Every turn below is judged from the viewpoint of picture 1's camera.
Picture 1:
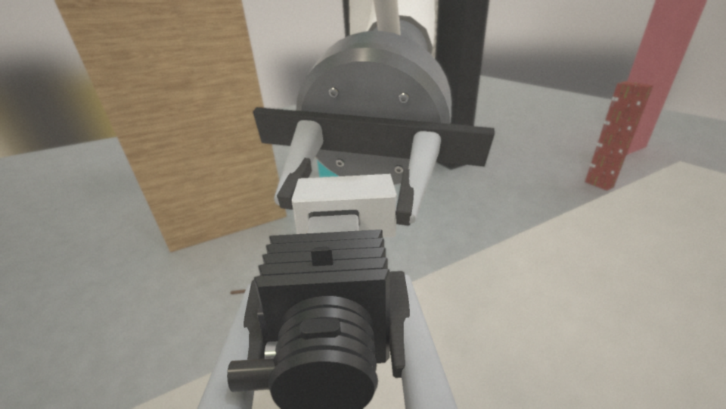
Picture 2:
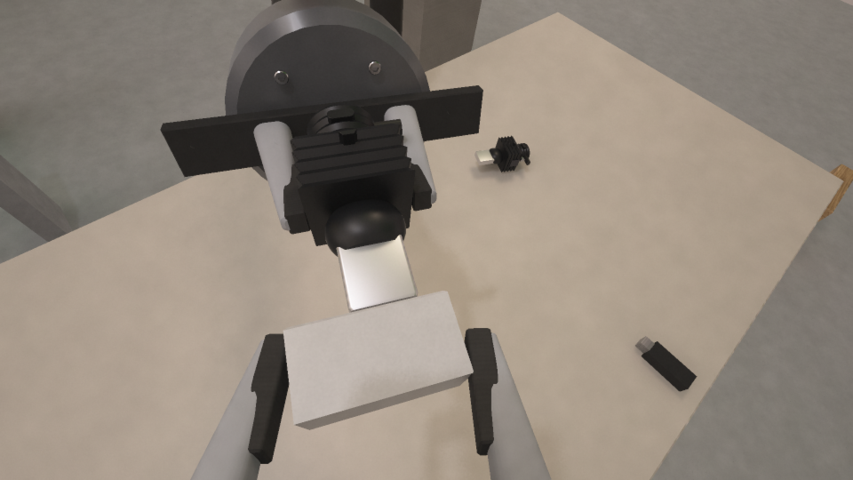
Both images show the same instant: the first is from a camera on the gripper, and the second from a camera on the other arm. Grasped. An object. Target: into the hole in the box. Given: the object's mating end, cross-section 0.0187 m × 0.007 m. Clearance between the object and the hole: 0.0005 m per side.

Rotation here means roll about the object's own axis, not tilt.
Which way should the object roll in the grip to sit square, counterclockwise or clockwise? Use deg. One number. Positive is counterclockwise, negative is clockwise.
0
